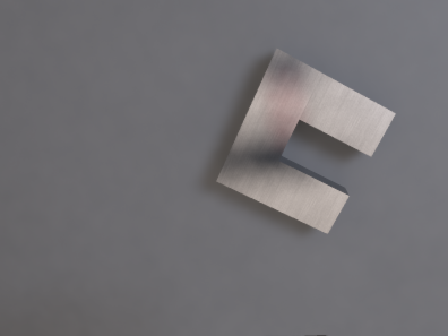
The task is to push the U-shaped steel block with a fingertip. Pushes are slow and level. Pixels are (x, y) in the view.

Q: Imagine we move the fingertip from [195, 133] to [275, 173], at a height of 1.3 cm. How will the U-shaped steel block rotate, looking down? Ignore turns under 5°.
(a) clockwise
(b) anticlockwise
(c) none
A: b
